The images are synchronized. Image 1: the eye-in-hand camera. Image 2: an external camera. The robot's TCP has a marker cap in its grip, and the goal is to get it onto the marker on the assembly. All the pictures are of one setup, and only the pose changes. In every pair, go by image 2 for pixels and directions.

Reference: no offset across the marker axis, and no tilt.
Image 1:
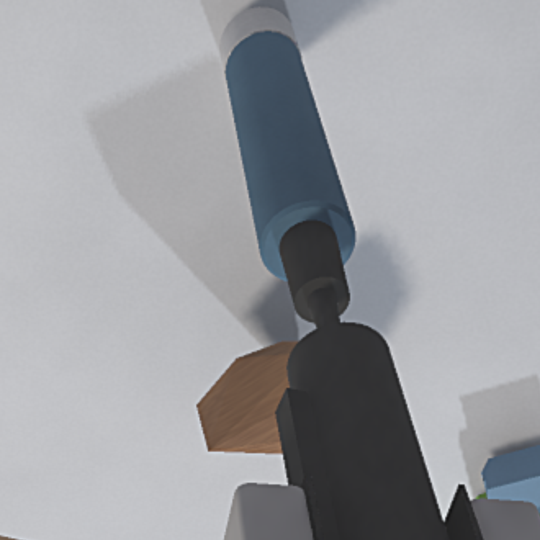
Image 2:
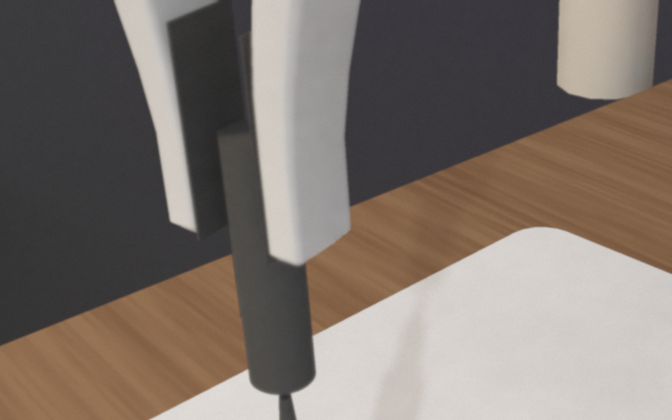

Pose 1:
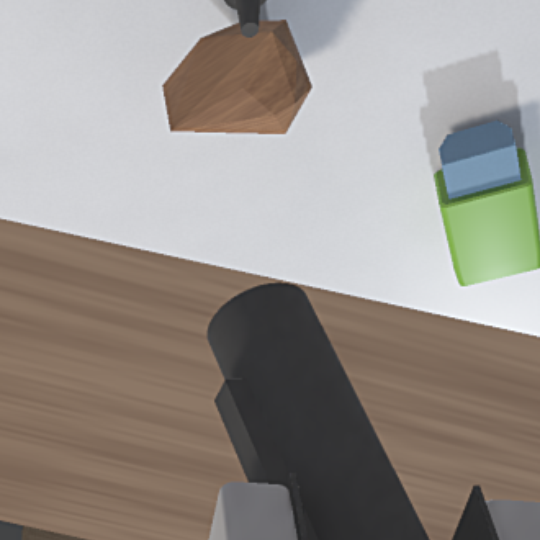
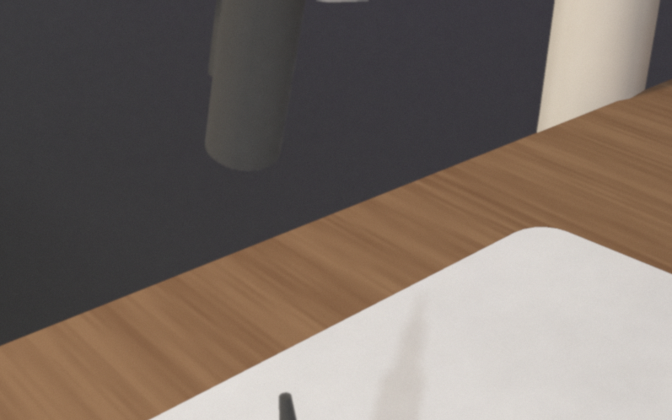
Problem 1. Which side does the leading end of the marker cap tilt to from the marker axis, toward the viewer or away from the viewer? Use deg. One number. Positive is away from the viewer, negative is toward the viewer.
+12
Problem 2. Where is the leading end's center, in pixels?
(242, 149)
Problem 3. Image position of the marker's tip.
(285, 396)
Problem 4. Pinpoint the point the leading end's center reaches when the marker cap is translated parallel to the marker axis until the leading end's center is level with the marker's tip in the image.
(272, 400)
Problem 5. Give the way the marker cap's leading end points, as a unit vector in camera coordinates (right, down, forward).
[-0.16, 0.76, 0.63]
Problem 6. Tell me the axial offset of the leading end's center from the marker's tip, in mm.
48.6 mm
